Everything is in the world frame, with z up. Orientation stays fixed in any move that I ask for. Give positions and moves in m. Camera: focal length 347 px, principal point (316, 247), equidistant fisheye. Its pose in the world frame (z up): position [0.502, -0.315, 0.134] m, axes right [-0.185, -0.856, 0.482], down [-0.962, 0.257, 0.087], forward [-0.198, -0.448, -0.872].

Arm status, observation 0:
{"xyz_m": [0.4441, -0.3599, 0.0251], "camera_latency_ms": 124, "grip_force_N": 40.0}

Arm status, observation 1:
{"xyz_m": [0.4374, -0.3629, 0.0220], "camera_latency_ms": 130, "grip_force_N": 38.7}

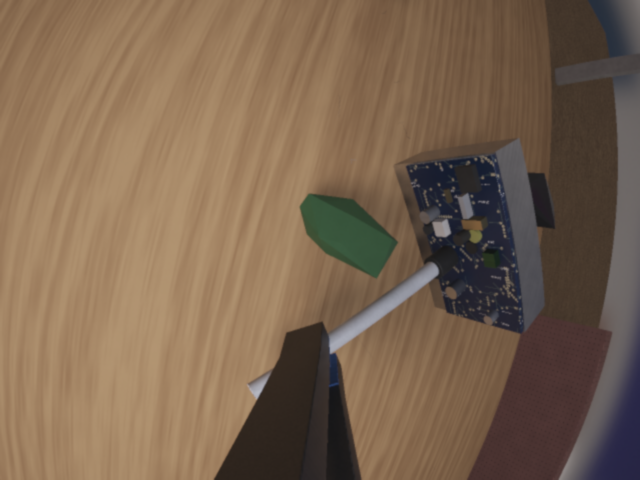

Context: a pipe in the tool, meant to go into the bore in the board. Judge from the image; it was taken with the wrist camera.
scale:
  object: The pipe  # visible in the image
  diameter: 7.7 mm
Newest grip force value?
38.7 N

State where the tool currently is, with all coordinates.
[0.4374, -0.3629, 0.0220]

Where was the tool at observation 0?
[0.4441, -0.3599, 0.0251]

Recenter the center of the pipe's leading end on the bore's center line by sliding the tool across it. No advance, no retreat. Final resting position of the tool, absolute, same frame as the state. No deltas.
[0.4374, -0.3629, 0.0221]
